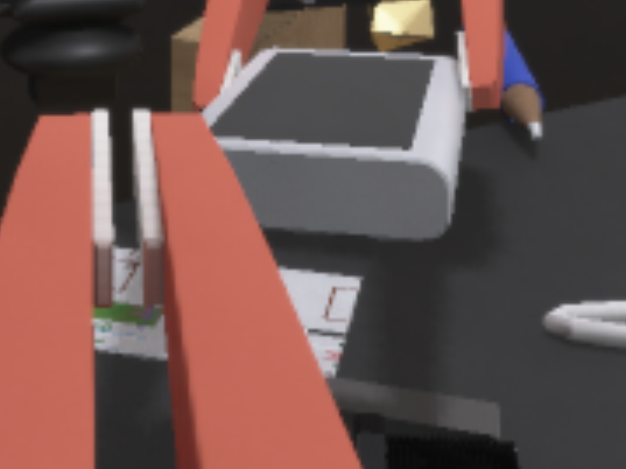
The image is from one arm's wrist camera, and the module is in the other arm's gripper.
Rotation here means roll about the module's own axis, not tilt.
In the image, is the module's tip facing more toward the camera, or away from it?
toward
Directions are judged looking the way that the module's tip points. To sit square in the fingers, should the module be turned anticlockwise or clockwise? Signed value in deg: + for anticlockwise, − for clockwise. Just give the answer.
-7
